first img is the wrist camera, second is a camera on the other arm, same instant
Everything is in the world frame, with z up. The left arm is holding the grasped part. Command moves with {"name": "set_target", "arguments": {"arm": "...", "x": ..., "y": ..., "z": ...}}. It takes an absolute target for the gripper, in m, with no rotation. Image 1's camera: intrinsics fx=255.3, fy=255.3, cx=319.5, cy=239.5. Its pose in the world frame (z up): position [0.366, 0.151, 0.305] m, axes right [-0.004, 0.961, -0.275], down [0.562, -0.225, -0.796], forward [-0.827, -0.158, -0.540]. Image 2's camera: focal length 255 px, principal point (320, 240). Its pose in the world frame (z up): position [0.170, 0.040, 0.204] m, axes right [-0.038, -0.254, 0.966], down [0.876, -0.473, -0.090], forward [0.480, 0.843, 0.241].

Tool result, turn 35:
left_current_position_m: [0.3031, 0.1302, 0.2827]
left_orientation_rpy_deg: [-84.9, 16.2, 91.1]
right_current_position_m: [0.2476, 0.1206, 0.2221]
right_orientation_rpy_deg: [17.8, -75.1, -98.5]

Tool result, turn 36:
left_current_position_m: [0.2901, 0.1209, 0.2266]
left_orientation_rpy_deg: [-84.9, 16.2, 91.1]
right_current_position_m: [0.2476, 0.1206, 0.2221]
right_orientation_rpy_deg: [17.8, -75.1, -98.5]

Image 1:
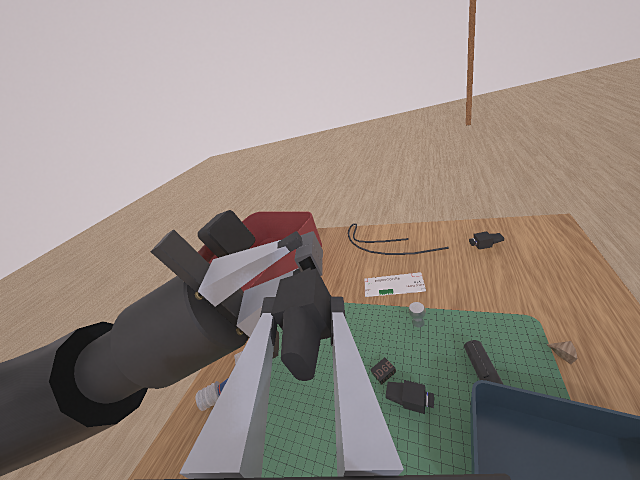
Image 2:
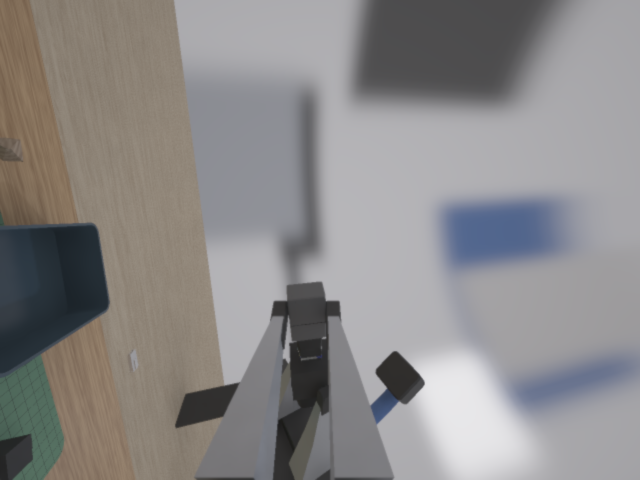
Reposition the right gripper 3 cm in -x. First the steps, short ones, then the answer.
Now at [0.2476, 0.1206, 0.2221]
Move by [-0.0300, 0.0000, 0.0000]
x: 0.2476 - 0.0300 = 0.2176
y: 0.1206 + 0.0000 = 0.1206
z: 0.2221 + 0.0000 = 0.2221
=> {"name": "set_target", "arguments": {"arm": "right", "x": 0.2176, "y": 0.1206, "z": 0.2221}}
